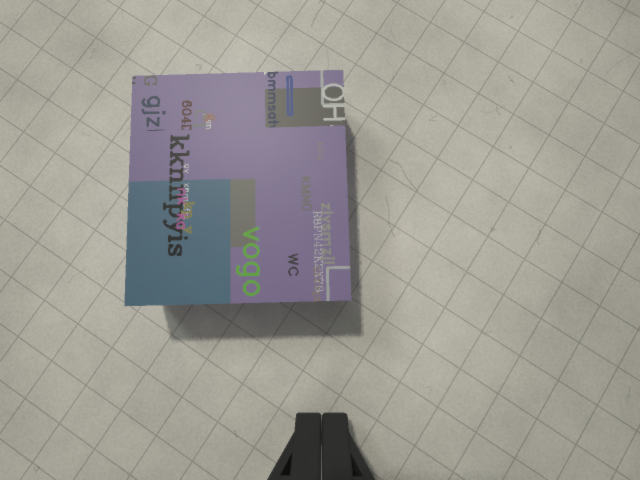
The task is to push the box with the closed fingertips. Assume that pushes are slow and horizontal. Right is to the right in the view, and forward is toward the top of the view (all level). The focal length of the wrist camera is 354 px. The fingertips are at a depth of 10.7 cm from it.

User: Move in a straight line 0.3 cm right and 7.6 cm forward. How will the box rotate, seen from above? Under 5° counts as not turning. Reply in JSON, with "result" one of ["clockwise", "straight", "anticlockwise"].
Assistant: {"result": "anticlockwise"}
